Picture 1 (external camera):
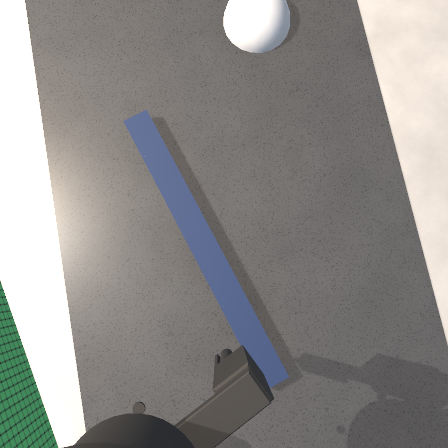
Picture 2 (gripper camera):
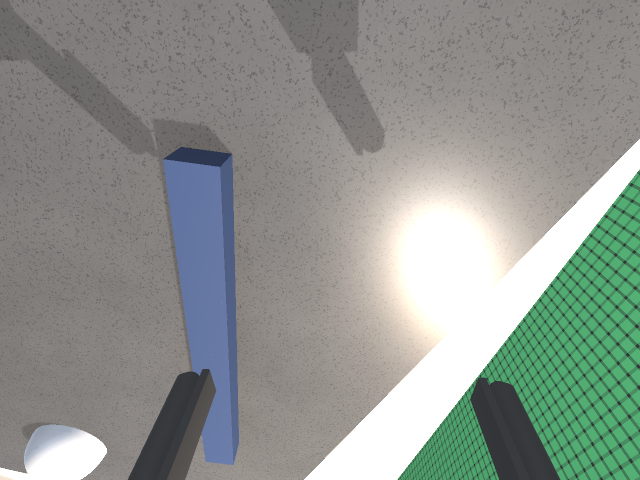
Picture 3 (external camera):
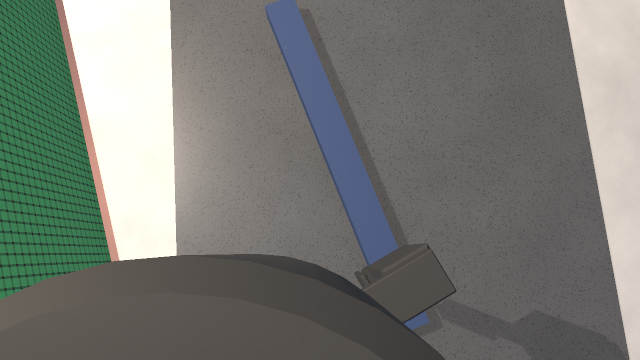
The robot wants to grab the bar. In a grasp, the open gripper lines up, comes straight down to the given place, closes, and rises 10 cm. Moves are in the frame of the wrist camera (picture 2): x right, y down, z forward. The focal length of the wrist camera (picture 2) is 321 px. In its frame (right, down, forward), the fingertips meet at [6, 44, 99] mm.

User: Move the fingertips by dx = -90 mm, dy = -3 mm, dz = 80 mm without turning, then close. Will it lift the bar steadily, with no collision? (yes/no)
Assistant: yes
